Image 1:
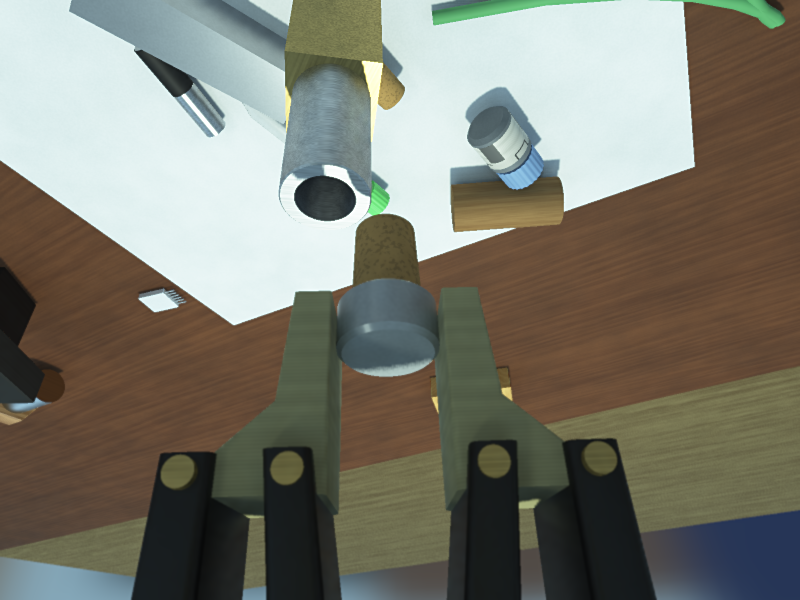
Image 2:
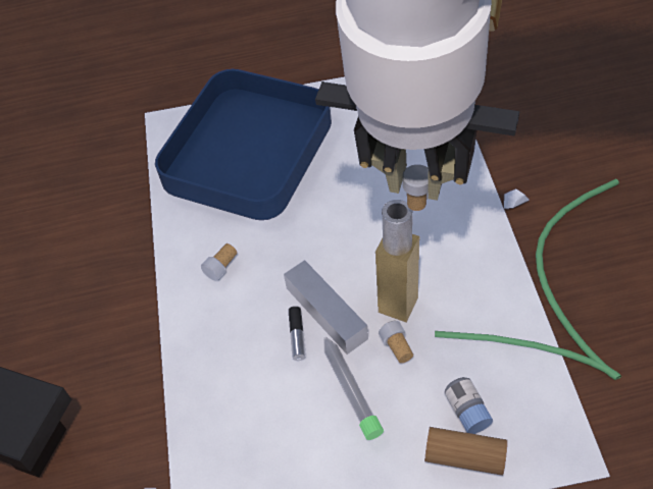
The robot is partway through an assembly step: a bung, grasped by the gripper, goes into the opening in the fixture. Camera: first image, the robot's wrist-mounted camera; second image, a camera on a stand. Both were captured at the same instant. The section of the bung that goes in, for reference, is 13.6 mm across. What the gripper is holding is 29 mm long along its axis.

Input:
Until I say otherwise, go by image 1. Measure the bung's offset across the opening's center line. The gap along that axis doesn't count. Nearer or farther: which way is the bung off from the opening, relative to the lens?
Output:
Nearer

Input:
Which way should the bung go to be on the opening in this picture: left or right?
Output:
left

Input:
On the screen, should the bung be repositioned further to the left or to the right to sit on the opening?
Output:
It should be repositioned further to the left.

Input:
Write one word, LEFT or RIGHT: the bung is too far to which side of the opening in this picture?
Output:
RIGHT
